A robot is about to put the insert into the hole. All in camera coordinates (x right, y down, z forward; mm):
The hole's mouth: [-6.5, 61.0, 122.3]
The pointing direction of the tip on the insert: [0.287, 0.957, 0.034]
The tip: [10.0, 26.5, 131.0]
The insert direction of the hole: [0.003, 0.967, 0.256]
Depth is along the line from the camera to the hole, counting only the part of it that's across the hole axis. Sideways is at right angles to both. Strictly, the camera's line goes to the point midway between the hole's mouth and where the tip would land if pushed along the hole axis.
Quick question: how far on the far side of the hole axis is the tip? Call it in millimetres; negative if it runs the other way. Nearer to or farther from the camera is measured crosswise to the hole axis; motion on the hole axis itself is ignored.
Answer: +17.6
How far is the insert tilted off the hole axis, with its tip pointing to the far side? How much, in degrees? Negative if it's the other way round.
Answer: -12.6
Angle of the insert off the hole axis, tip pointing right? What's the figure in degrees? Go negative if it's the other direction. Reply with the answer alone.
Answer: +16.7
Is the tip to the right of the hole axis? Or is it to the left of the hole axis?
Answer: right
